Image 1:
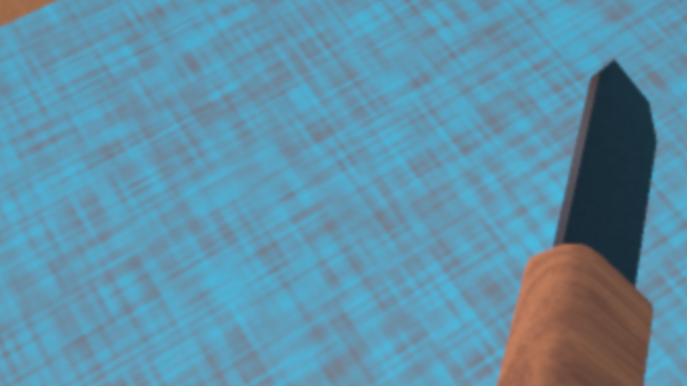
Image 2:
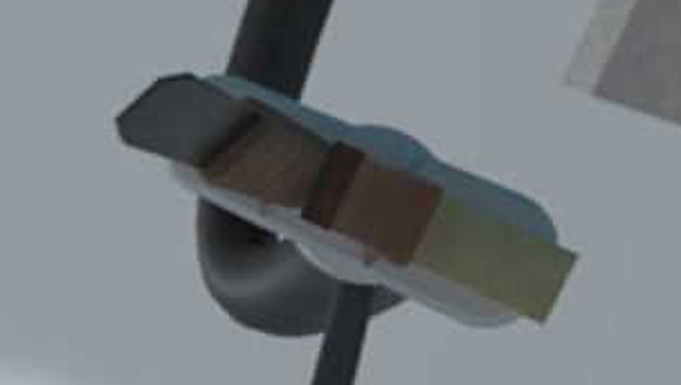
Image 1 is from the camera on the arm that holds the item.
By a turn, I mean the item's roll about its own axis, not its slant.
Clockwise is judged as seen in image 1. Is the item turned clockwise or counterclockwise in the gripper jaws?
counterclockwise
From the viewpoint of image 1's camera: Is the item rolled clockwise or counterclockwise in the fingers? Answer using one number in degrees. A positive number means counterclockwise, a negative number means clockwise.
25
